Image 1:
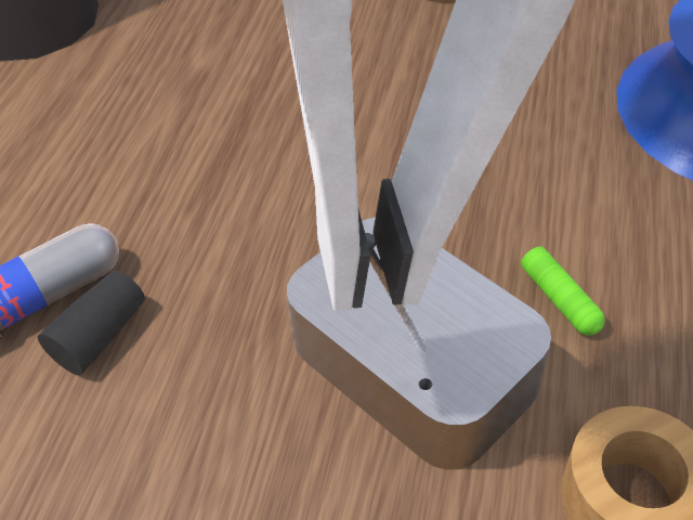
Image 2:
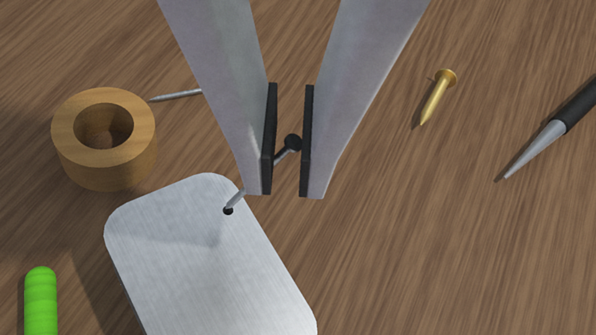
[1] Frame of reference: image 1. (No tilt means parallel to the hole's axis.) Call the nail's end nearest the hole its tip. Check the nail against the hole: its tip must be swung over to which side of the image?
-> Left
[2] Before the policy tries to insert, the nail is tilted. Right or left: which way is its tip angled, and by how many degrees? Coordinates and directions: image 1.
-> Right, 18 degrees
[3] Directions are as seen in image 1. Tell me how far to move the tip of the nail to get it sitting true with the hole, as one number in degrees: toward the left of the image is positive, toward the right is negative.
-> 18°
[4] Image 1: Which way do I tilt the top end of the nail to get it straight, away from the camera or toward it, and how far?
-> Away from the camera, 3 degrees
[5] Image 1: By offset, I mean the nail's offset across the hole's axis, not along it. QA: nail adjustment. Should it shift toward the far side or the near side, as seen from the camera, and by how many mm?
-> Near side, 4 mm
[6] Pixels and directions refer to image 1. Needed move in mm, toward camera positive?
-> 4 mm
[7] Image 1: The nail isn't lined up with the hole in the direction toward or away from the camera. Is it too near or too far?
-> Too far
